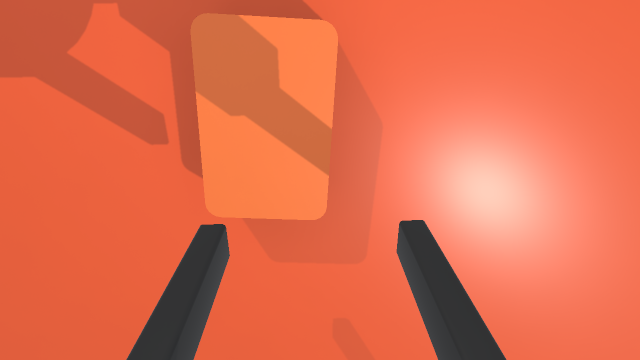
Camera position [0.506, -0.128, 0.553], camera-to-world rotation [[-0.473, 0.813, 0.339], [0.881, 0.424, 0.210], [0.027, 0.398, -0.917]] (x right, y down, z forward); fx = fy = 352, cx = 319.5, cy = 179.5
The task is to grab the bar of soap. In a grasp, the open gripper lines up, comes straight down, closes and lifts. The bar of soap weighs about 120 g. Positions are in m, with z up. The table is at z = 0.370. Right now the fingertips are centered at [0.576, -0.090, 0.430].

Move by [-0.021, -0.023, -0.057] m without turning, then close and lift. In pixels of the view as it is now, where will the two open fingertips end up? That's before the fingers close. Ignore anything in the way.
[227, 131] and [359, 129]

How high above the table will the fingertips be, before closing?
0.003 m

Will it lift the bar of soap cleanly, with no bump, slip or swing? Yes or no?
No

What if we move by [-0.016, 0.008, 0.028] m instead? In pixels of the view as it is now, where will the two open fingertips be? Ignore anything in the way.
[251, 260] and [461, 255]

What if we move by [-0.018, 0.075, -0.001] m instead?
[404, 274] and [560, 270]
